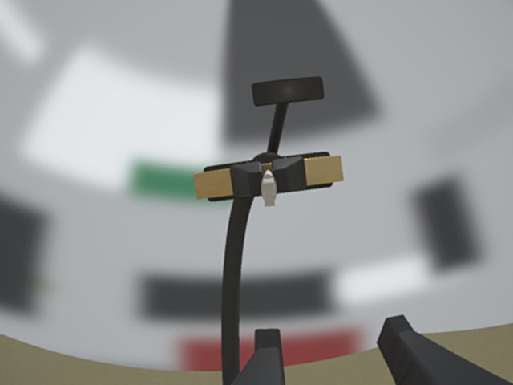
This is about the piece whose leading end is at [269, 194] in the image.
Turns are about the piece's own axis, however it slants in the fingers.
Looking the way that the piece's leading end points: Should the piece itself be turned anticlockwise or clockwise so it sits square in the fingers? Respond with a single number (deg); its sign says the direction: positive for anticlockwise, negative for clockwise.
-4

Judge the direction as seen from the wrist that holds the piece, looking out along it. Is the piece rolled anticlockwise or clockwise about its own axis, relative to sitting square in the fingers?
anticlockwise

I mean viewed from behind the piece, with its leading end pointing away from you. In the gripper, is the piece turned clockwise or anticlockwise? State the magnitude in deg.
4° anticlockwise
